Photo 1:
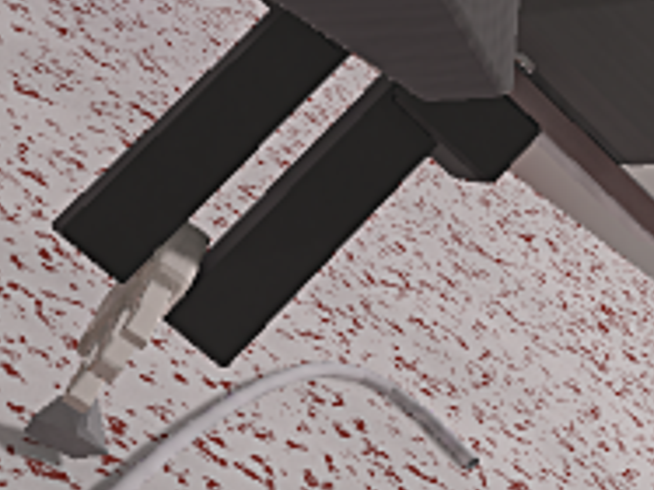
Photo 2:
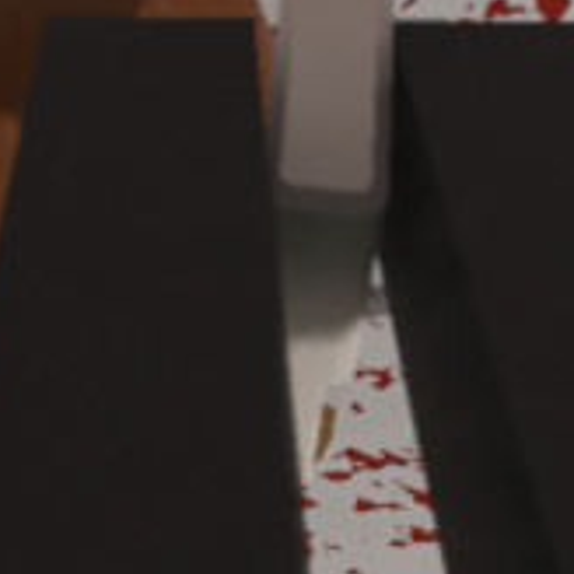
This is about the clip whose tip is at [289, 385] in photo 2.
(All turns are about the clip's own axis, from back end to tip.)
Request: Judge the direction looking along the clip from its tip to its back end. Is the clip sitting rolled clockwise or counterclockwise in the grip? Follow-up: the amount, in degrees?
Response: 6.4° counterclockwise
